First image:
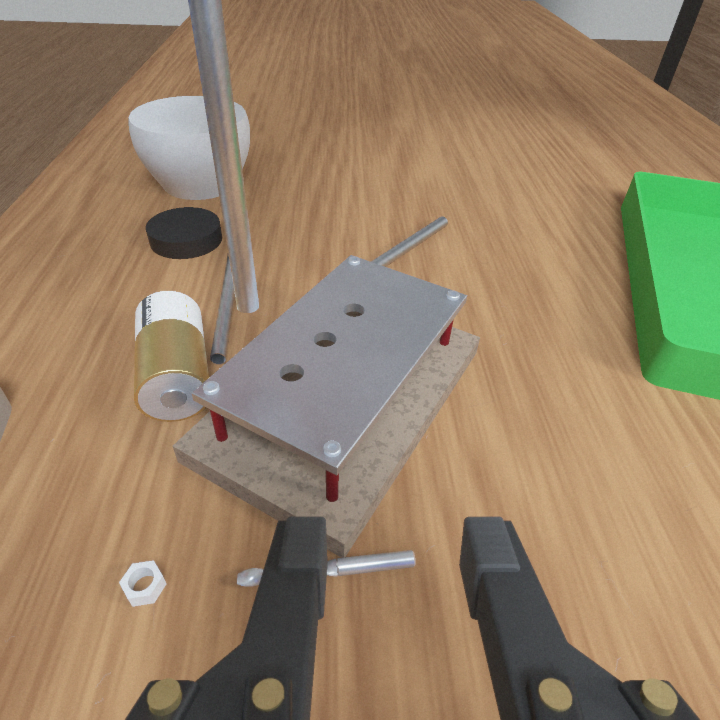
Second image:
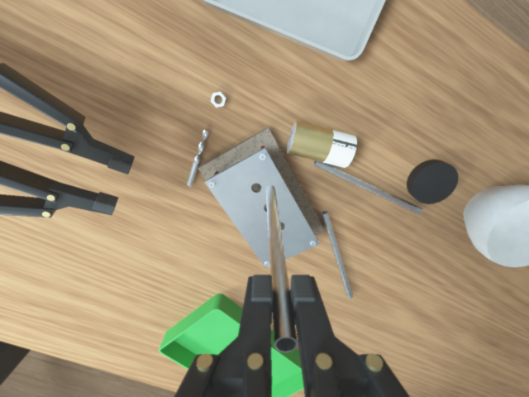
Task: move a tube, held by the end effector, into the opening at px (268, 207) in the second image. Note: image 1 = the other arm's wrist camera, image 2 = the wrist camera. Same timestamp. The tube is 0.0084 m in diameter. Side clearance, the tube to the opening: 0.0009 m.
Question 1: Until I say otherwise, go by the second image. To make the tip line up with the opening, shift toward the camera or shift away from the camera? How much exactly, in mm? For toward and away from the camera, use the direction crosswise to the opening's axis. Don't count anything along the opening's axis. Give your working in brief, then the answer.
The second image: tip at [270, 189], opening at [268, 207]
The first image: tip at [248, 306], opening at [325, 339]
Let g be the gap along the axis, d the offset away from the second image's camera, and s the offset to the right in the second image
s ≈ 2.4 mm
In the second image it looks -15.5 mm out along the axis: 0.46 g + 0.89 d - 0.01 s = -15.5
In the first image it looks 12.8 mm out along the axis: 0.76 g + 0.32 d + 0.57 s = 12.8
Solving: g = 28.6 mm, d = -32.2 mm
=> away, 32.2 mm

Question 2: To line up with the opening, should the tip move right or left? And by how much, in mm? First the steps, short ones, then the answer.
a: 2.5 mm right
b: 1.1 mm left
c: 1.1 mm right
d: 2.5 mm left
Tip at [270, 189], opening at [268, 207]
Gap along the axis ≈ 28.9 mm
Pushed straight in, it lands at [270, 177]
Its miss has a component of 2.5 px right
Scale that way ≈ 1.01 px/mm
Offset = 2.5 / 1.01 = 2.5 mm
=> d

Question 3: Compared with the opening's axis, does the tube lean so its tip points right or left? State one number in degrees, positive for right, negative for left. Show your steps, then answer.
Tip at [270, 189]
50 mm back along its center line: [273, 218]
If it were straight, that would be at [272, 218]
The difference has a component of 1.3 px right
At about 1.46 px/mm, that's 1.3 / 1.46 = 0.9 mm
Its rear end leans asin(0.9 / 50) = 1° that way, so its tip points left
=> -1

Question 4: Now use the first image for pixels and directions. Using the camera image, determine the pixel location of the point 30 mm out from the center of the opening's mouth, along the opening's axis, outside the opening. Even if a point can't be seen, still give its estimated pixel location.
[324, 282]

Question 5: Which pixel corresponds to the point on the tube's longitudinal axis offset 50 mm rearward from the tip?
[230, 180]

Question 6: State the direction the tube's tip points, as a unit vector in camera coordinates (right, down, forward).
[-0.03, 0.74, 0.67]

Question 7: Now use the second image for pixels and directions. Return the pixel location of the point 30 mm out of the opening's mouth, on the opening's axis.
[269, 223]

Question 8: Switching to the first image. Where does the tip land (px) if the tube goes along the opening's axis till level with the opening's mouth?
[255, 361]

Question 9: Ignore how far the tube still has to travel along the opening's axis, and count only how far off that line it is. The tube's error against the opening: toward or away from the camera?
Toward
